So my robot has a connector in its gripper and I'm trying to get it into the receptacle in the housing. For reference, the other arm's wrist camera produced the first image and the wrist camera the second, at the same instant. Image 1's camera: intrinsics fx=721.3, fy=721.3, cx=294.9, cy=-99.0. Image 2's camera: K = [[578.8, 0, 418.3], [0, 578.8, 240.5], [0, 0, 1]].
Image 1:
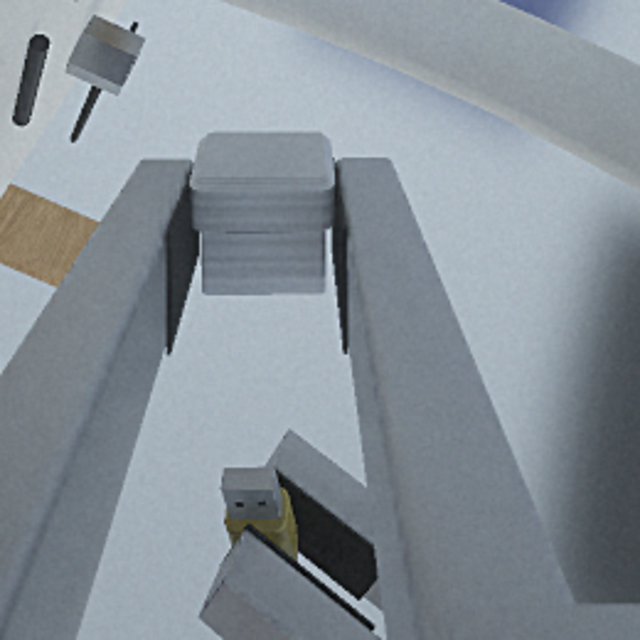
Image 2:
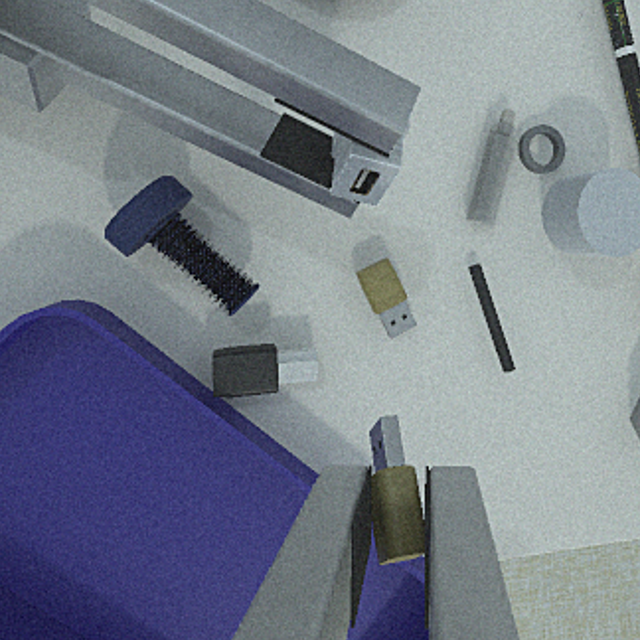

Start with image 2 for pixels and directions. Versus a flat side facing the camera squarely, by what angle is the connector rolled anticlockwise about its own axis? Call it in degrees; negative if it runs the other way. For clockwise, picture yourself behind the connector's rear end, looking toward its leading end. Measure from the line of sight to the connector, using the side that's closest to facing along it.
-16
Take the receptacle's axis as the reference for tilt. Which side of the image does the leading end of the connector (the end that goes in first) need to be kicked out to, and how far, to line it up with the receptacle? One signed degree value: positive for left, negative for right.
-12°
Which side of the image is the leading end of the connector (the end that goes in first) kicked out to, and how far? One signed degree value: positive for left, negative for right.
12°
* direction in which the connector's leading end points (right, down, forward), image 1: [-0.15, -0.91, -0.39]
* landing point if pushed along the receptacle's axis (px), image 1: [241, 224]
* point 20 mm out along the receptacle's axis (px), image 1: [266, 355]
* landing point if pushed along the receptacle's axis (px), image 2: [398, 201]
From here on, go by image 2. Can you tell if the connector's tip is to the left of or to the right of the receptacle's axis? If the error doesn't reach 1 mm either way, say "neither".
right
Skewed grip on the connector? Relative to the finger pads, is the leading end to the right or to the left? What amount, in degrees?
left, 11°
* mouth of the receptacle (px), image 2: [364, 182]
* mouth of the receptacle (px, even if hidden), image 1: [265, 267]
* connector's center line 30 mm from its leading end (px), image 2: [402, 558]
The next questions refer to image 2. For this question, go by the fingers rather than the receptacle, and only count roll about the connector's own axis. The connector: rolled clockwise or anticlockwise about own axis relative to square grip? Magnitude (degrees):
clockwise, 17°
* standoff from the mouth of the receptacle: 64.9 mm
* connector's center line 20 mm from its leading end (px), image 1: [262, 528]
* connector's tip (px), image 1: [247, 477]
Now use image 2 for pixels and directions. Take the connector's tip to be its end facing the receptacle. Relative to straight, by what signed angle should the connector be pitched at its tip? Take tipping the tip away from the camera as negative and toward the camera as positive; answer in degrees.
+5°
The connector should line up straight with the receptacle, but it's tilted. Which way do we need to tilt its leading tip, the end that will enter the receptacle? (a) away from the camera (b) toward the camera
b
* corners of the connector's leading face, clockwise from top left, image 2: [379, 416], [397, 414], [385, 429], [368, 431]
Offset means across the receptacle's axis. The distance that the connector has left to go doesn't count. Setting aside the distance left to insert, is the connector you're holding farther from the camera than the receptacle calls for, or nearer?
Farther
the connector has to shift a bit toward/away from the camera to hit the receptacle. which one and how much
toward, 8.5 mm
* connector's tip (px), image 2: [382, 423]
